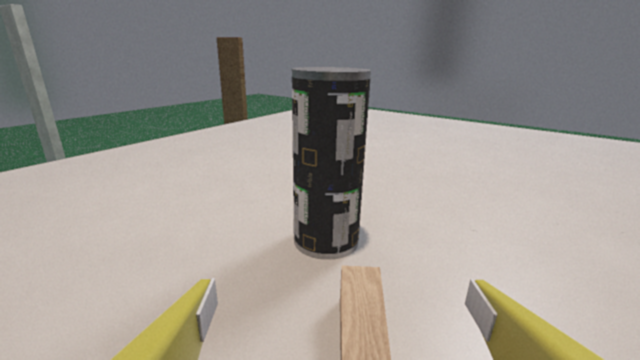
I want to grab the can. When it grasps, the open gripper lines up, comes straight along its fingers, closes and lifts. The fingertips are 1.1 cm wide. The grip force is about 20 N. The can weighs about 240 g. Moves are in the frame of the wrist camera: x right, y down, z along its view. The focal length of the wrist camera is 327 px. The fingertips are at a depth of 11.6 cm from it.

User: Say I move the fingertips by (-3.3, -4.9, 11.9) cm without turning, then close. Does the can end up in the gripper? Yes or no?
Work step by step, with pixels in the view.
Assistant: Open fingertips: (223, 166) and (347, 167)
Their height above the table: 6.7 cm
Way in: a finger hits the can at (350, 166).
Answer: No
